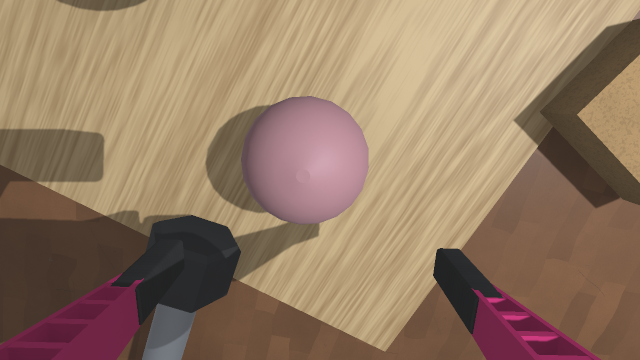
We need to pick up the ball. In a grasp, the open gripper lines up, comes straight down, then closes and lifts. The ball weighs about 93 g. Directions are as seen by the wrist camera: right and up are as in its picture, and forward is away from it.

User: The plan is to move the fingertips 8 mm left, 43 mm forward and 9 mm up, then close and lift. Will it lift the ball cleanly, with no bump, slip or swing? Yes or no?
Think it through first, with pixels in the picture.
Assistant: Open fingertips: (203, 218) and (392, 224)
Their height above the table: 42 mm
Way in: clear.
The fingers overlap it by 12 mm from their tips.
They only catch its edge, so the first finger pushes it aside.
Answer: No

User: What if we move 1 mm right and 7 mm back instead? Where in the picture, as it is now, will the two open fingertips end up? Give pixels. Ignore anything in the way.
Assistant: (178, 258) and (441, 266)

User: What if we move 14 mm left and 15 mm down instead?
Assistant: (149, 294) and (400, 301)

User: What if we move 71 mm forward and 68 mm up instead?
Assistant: (232, 117) and (394, 123)

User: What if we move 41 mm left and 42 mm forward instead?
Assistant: (138, 236) and (328, 242)

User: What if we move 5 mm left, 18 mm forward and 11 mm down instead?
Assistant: (188, 269) and (408, 276)

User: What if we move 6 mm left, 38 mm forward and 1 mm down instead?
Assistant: (204, 239) and (397, 245)

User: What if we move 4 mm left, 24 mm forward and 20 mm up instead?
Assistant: (197, 199) and (407, 207)
